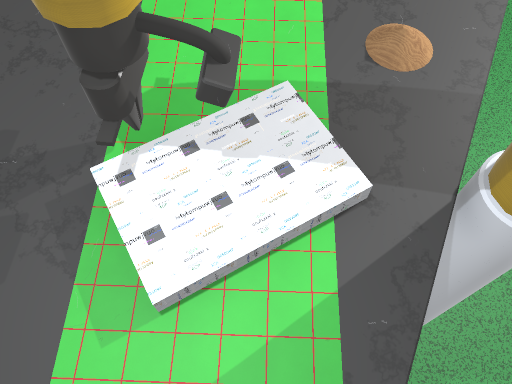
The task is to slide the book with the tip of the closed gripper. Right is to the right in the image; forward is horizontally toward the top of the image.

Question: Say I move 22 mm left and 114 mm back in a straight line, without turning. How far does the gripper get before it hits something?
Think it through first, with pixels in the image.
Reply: Path of the gripper's tip: (139, 123) to (96, 229)
Height above the table: 15 mm to 15 mm
After 28 mm, a finger hits the book at (127, 151).
Answer: About 28 mm
